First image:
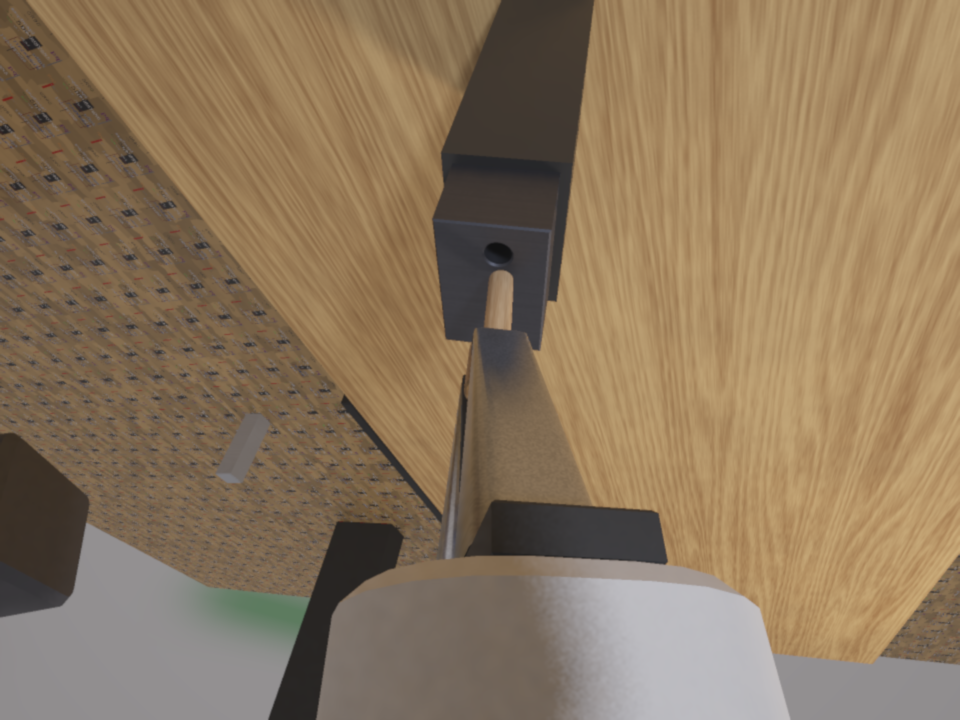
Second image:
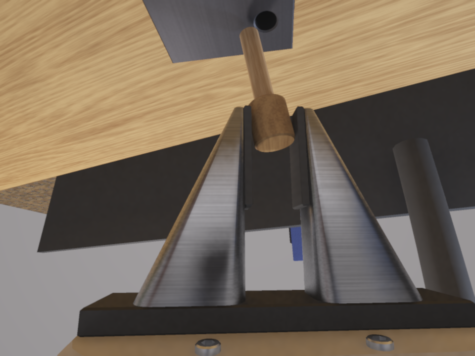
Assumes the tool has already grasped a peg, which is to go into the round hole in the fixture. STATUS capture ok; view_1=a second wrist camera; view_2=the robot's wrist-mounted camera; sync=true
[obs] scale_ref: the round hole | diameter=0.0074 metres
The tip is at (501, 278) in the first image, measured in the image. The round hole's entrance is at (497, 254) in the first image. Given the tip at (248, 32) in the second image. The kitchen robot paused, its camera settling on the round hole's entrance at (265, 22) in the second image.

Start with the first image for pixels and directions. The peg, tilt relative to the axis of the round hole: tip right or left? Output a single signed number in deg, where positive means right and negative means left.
-5
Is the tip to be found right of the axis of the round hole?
Yes
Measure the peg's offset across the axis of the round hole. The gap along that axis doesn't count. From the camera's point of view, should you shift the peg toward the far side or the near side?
The near side
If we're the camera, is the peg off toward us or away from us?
away from us
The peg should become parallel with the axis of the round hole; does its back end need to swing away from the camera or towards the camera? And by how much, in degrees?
10° away
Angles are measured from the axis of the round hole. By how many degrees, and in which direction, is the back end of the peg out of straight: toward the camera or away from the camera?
10°, toward the camera
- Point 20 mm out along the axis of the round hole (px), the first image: (484, 310)
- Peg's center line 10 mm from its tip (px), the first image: (499, 301)
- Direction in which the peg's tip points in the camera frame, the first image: [0.07, -0.67, 0.74]
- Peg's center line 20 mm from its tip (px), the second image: (260, 81)
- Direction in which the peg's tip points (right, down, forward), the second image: [-0.18, -0.94, 0.30]
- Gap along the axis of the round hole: 2.4 mm
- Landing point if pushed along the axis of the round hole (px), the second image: (248, 27)
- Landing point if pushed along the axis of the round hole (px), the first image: (502, 272)
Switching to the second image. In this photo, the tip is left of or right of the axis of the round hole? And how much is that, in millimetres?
6.1 mm left
